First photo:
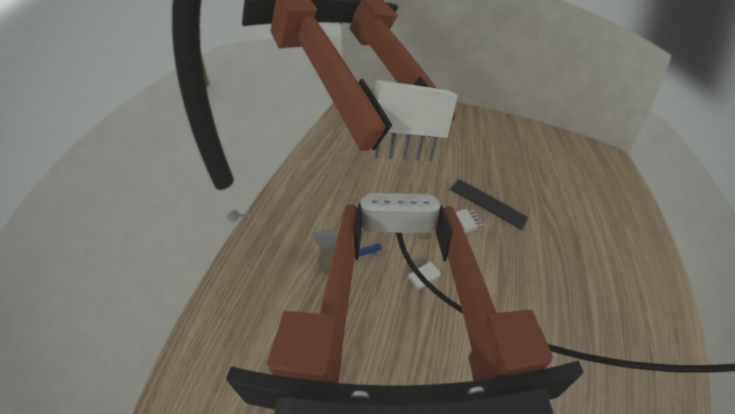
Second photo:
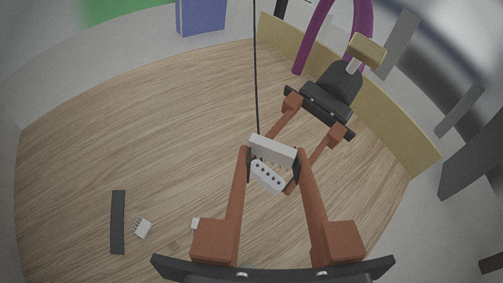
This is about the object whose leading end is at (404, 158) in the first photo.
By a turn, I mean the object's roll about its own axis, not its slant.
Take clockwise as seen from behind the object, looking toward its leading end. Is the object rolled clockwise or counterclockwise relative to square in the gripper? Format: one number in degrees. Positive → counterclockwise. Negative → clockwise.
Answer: -24.0
